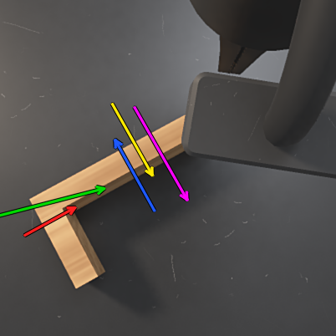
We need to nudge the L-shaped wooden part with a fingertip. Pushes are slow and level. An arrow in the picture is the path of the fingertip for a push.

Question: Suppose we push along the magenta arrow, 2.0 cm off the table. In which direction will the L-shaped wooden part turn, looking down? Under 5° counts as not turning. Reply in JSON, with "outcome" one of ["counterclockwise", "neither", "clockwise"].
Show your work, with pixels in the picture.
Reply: The push goes from [134, 107] to [187, 199].
In the picture, it goes mostly down.
The center of mass is at [118, 183].
The push's line passes right of the center of mass.
Pushing down, right of the center of mass, turns it clockwise.
Answer: {"outcome": "clockwise"}
